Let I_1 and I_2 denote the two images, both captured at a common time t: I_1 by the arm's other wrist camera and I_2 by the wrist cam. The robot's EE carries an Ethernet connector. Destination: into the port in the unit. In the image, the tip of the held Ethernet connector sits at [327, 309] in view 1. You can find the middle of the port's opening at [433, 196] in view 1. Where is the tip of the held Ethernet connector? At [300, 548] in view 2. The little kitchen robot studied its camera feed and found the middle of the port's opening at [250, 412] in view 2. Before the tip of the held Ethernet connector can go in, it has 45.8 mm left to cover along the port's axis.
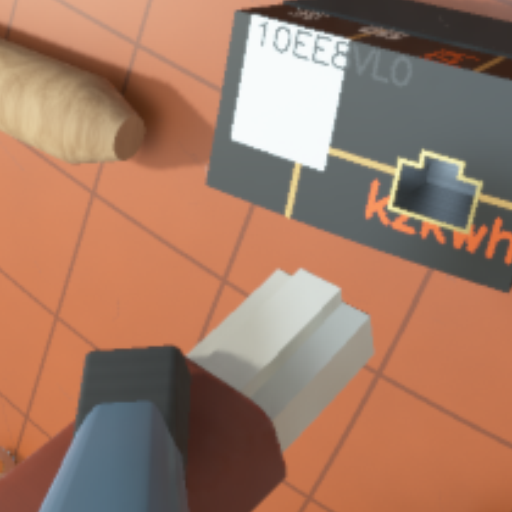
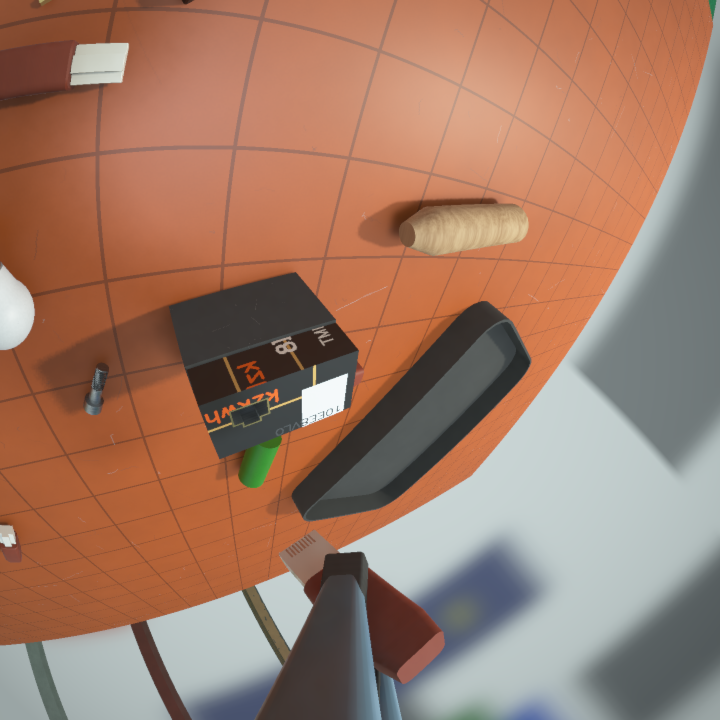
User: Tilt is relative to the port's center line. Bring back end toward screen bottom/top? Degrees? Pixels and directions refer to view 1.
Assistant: Toward screen top, 27°
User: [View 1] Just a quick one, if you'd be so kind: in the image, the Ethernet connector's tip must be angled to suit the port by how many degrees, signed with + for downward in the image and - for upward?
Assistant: +27°
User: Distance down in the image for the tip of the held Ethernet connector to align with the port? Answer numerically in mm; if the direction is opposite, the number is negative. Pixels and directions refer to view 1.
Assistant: +1.0
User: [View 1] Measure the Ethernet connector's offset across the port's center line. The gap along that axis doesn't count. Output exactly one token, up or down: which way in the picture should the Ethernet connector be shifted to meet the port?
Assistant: down
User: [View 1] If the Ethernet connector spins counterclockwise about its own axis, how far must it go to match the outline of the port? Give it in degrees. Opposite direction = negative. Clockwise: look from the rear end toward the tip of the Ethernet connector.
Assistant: -2
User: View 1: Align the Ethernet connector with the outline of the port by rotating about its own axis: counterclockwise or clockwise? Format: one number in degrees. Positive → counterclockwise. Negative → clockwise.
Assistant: -2
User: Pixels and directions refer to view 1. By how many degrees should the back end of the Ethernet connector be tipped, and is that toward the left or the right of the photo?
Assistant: 14°, toward the right.
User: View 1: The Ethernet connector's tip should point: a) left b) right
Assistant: a
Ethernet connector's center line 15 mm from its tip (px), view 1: [226, 411]
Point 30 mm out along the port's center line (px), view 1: [348, 261]
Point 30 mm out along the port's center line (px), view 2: [289, 490]
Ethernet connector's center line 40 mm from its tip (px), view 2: [409, 648]
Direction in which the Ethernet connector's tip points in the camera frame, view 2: [-0.63, -0.16, 0.76]
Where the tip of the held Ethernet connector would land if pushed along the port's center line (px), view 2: [237, 421]
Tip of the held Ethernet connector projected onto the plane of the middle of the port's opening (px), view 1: [466, 193]
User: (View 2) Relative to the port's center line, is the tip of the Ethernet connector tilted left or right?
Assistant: Left
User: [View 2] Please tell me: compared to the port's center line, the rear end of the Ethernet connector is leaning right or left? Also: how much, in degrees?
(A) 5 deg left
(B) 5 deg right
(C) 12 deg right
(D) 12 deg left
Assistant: C
